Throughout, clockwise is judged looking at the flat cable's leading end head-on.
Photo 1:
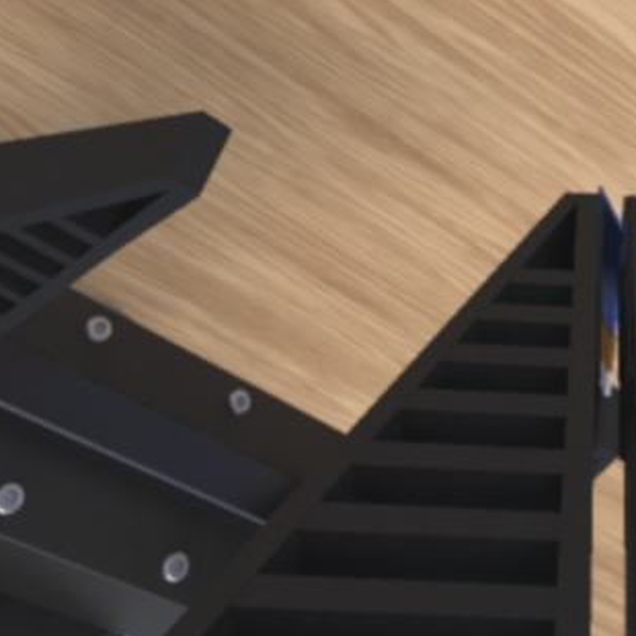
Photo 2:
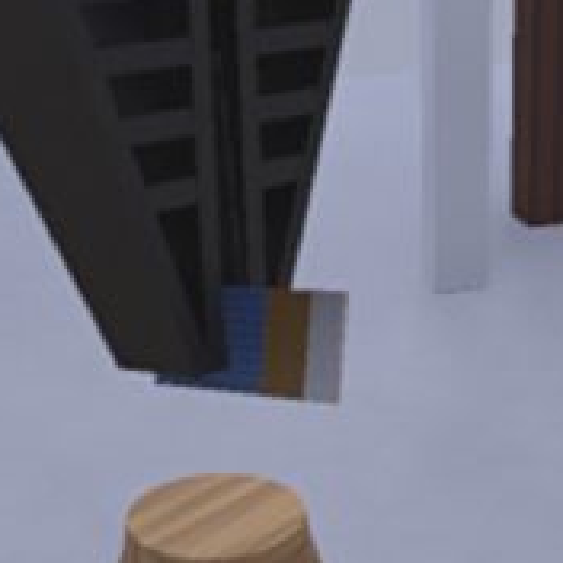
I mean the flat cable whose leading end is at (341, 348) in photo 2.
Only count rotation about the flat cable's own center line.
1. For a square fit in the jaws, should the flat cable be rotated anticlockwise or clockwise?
anticlockwise
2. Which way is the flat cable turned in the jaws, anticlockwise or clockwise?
clockwise
